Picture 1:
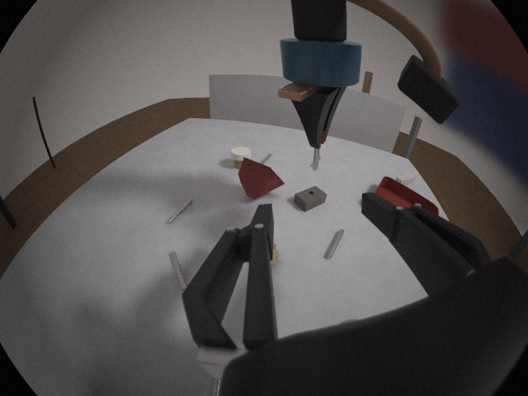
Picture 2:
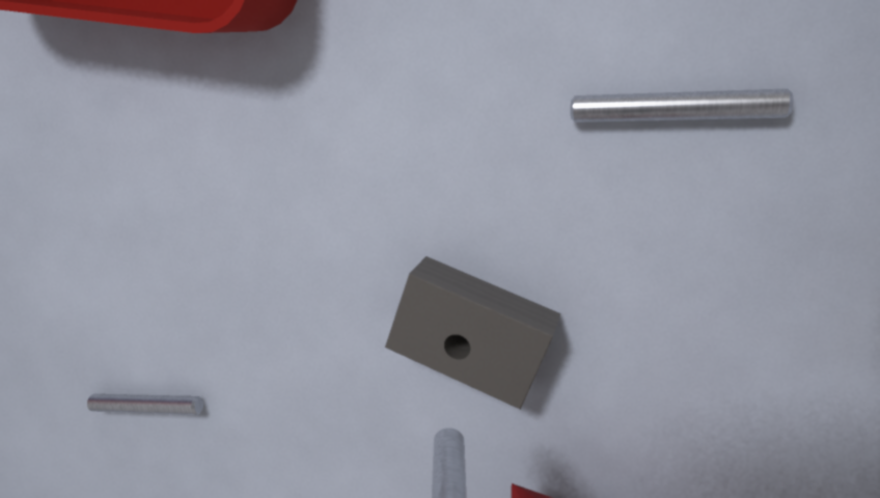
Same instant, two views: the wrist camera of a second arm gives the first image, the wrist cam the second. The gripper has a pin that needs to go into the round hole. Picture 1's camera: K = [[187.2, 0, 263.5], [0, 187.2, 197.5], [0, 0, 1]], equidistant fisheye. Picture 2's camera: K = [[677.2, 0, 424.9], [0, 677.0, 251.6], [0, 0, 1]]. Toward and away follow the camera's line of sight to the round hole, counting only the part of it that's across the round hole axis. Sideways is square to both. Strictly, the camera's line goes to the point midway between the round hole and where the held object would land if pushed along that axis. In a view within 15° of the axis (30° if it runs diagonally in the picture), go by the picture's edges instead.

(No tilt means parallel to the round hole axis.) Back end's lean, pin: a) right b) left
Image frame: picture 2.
a
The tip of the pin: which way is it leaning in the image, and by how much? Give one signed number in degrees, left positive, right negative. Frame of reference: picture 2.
14.7°
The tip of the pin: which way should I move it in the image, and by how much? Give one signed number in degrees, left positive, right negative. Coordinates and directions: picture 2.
-14.7°
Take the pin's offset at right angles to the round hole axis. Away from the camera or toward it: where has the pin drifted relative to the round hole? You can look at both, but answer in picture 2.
Toward it
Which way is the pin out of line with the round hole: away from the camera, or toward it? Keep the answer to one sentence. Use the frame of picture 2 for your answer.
It is out of line toward the camera.
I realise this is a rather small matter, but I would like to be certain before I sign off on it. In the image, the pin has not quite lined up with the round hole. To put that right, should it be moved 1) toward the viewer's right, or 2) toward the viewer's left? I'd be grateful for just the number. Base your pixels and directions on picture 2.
2
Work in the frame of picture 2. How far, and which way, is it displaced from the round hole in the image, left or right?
9.2 mm right
